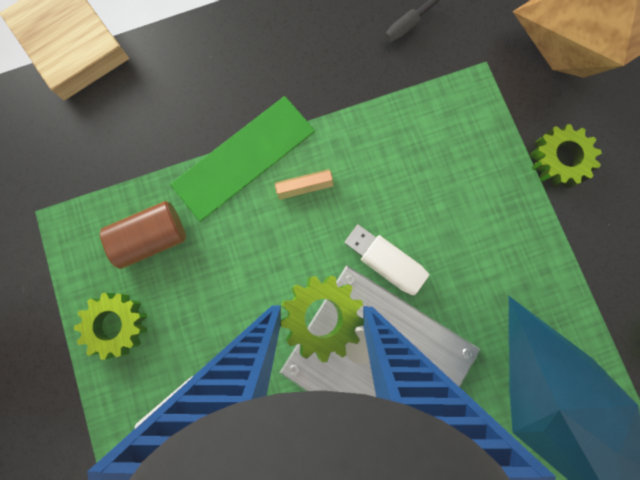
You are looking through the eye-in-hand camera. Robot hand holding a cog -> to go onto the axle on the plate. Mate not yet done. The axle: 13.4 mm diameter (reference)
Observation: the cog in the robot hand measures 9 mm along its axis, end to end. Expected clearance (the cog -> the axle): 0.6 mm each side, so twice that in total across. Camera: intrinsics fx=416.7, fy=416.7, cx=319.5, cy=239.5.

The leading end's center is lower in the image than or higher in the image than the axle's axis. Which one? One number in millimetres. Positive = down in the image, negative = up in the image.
-12.2
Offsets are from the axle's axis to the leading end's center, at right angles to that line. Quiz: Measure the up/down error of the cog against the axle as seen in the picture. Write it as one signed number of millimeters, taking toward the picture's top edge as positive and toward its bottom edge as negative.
+12.2 mm
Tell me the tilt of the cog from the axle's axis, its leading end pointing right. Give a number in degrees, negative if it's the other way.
-10
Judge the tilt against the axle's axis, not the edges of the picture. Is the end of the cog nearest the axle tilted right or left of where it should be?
left
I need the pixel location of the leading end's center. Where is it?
[319, 317]
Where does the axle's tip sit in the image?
[360, 346]
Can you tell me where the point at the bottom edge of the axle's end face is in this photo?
[360, 363]
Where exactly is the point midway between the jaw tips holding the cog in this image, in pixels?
[321, 314]
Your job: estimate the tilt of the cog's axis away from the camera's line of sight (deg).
10°
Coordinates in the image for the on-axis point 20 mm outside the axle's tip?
[365, 352]
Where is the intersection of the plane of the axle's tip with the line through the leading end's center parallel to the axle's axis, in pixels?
[320, 316]
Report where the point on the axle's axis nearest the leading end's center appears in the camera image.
[361, 348]
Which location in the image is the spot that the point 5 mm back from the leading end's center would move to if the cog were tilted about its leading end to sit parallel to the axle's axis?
[319, 317]
